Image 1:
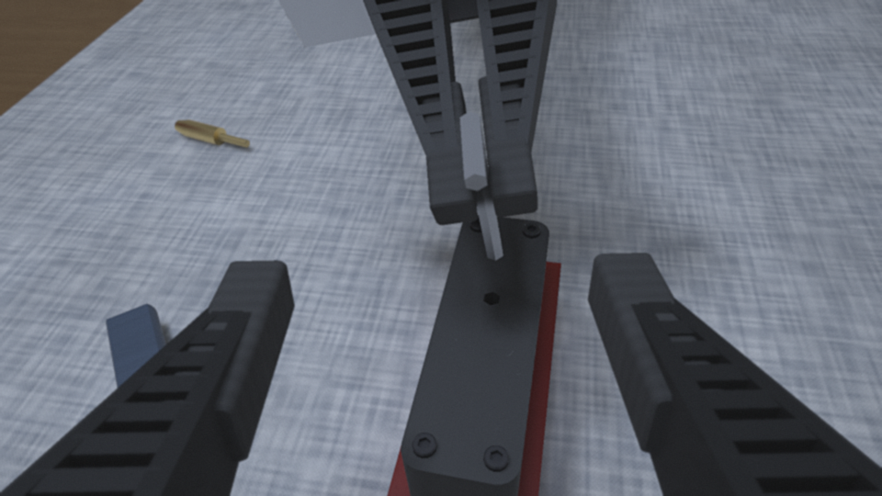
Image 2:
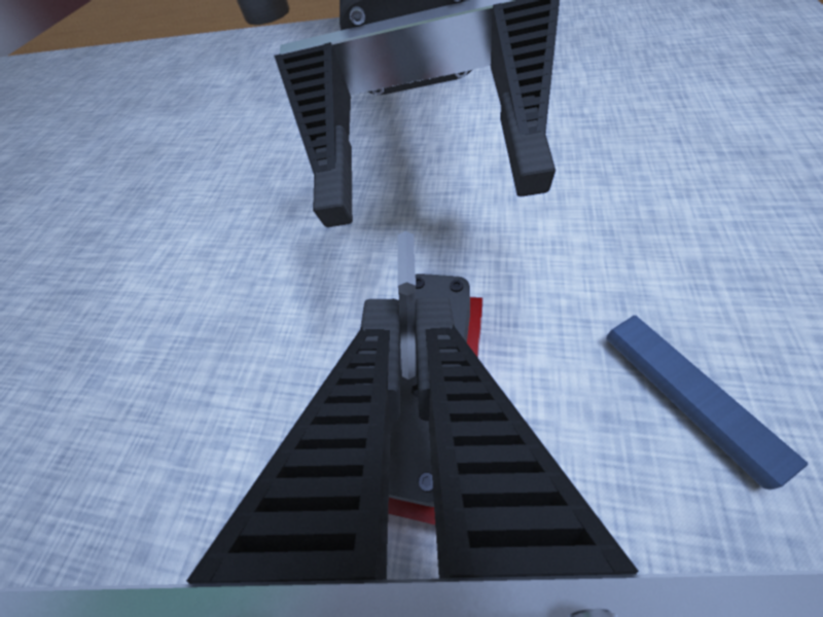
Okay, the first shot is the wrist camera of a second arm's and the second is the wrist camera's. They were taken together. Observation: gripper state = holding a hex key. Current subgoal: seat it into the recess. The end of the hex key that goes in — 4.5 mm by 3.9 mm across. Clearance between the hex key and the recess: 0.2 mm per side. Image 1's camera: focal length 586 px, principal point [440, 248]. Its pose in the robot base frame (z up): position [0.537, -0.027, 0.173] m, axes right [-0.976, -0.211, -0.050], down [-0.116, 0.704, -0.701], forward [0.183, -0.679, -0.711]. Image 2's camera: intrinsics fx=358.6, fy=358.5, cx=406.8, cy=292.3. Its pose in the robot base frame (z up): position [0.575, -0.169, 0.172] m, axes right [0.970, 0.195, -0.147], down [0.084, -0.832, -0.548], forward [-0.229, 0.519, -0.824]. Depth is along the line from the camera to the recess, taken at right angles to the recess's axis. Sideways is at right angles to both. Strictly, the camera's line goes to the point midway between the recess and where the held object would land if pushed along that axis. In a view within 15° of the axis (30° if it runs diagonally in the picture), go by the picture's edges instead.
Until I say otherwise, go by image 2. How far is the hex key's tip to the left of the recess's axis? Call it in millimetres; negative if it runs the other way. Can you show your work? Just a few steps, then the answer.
Leading end at [408, 373], recess at [417, 390]
Gap along the axis ≈ 17.6 mm
Pushed straight in, it lands at [415, 391]
Its miss has a component of 2.1 px to the left
Scale that way ≈ 2.81 px/mm
Offset = 2.1 / 2.81 = 0.7 mm
Answer: 0.7

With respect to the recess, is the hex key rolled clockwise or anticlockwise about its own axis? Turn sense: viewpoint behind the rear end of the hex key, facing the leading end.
anticlockwise

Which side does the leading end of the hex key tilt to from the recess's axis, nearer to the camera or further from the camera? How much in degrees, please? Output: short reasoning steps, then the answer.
Leading end at [408, 373]
30 mm back along its center line: [407, 315]
If it were straight, that would be at [391, 329]
The difference has a component of 7.7 px further from the camera
At about 3.45 px/mm, that's 7.7 / 3.45 = 2.2 mm
Its rear end leans asin(2.2 / 30) = 4° that way, so its leading end points nearer to the camera
Answer: nearer, 4°

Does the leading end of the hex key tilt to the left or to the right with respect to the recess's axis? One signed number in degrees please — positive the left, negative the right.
10
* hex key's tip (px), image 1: [495, 253]
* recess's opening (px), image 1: [491, 298]
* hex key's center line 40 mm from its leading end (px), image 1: [473, 138]
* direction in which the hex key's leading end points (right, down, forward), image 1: [0.18, 0.59, 0.78]
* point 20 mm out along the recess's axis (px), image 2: [409, 369]
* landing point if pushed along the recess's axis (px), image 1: [494, 297]

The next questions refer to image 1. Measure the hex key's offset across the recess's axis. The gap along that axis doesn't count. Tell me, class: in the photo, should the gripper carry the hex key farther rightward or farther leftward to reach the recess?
It should carry it farther leftward.

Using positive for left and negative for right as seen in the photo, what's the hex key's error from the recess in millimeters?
-0.7 mm
